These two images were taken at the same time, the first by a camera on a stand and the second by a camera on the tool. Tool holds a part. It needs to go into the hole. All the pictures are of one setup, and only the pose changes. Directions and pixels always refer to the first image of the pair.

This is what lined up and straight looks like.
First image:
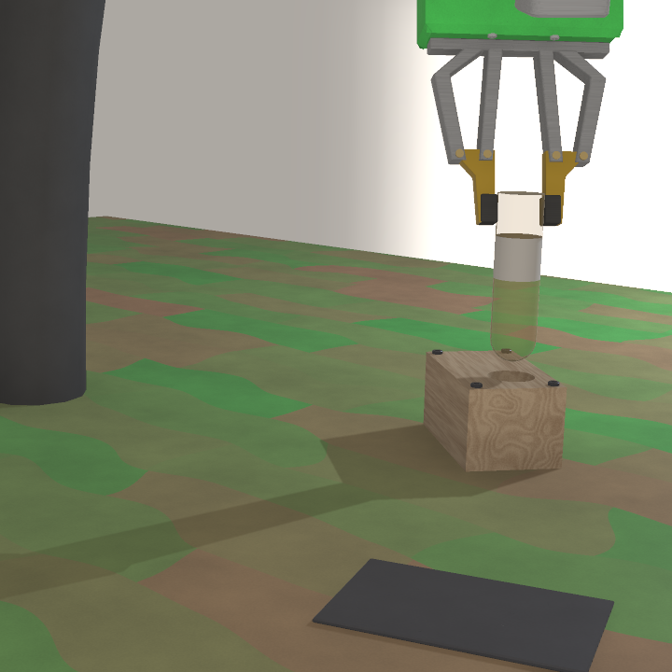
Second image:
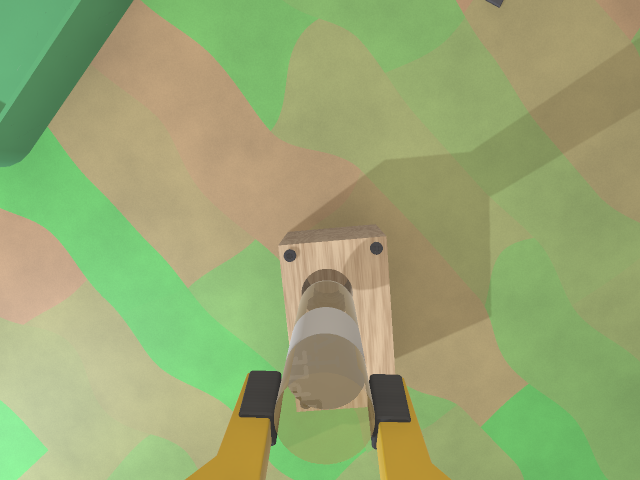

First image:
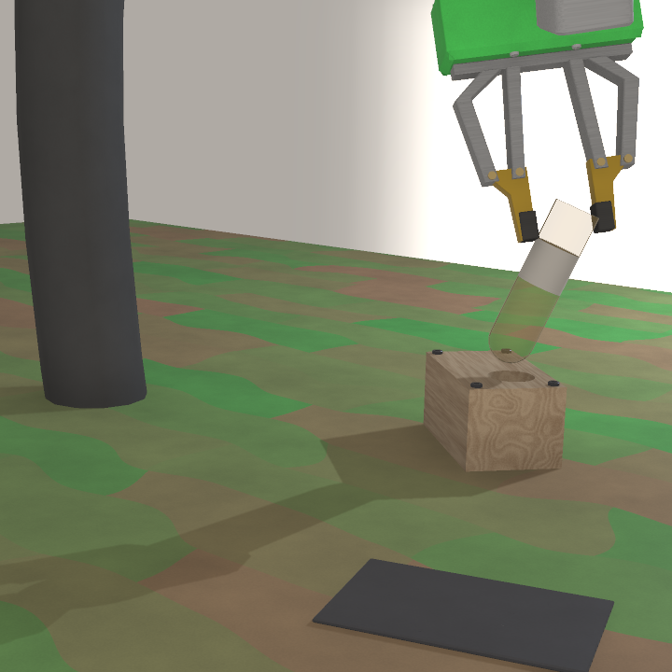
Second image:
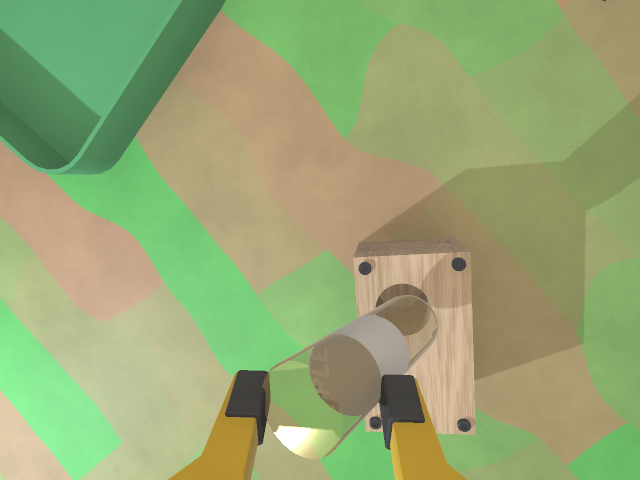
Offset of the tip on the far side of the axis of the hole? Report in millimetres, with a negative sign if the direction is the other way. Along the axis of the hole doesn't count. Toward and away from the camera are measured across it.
-1.5
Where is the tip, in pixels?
(501, 360)
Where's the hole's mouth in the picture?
(511, 376)
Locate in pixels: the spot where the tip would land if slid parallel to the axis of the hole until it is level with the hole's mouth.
(500, 376)

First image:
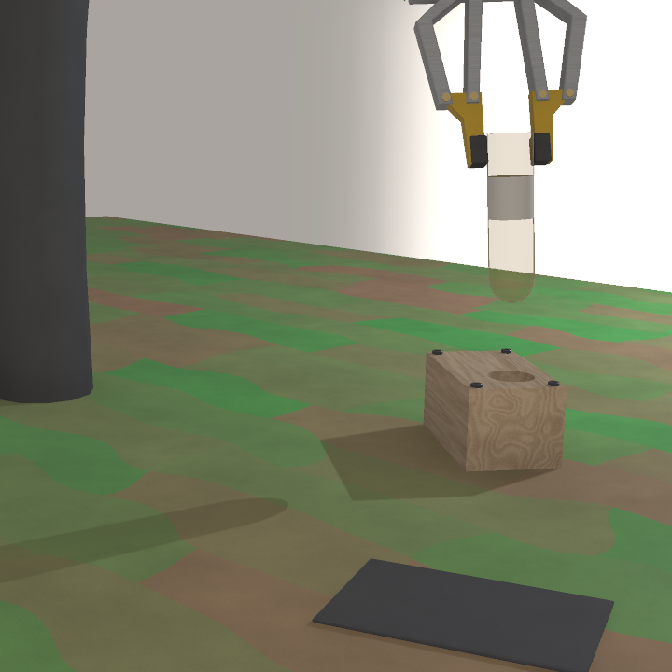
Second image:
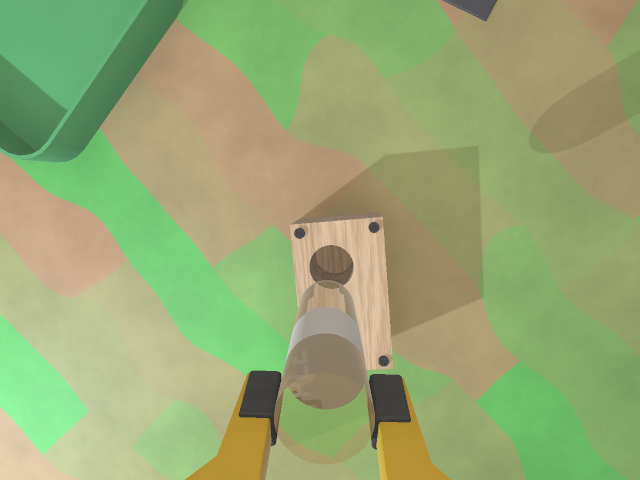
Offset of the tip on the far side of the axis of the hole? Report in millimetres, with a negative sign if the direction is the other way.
7.3
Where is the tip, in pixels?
(511, 302)
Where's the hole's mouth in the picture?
(511, 376)
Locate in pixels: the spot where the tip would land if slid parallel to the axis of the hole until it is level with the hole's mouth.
(507, 373)

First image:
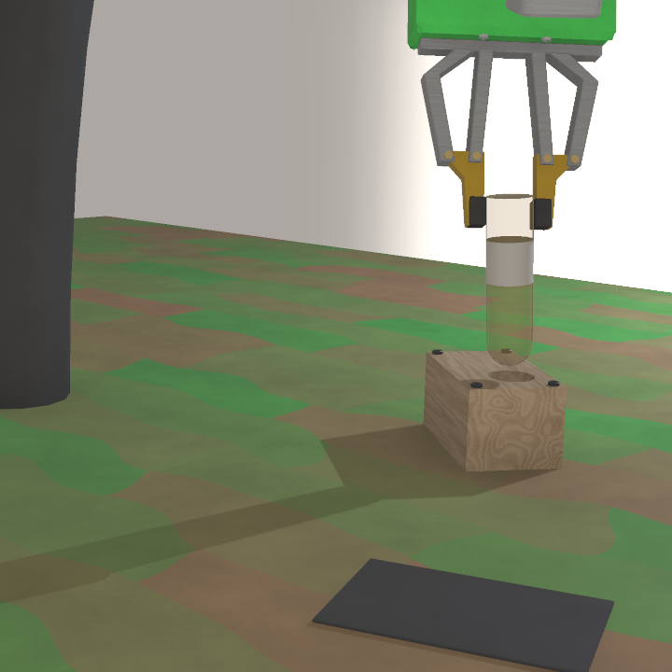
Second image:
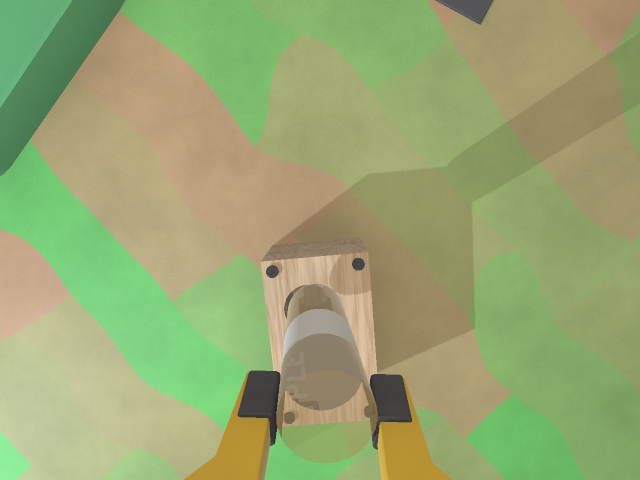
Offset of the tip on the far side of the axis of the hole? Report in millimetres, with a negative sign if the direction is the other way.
-6.4
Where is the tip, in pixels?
(509, 364)
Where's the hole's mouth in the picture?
(511, 376)
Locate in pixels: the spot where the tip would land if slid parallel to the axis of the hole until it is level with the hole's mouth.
(508, 378)

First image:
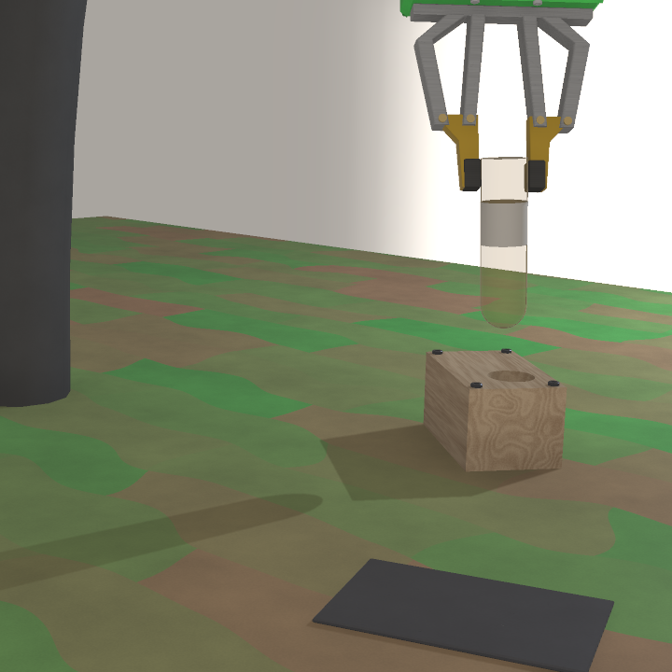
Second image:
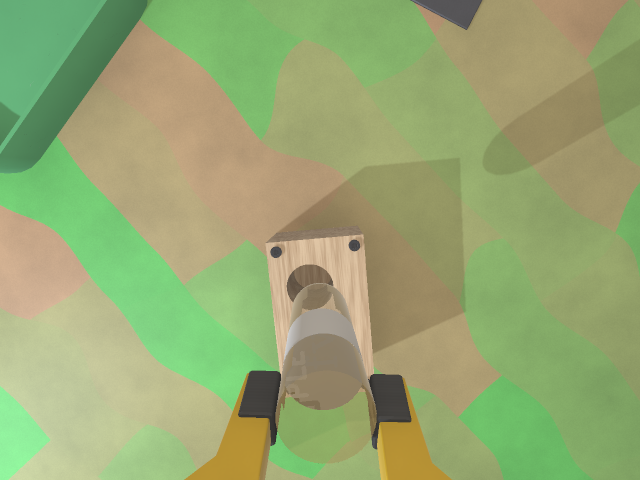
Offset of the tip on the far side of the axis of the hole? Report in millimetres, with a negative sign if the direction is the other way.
-1.3
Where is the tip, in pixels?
(503, 327)
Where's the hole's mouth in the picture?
(511, 376)
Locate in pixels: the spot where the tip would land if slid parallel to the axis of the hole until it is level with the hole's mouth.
(500, 376)
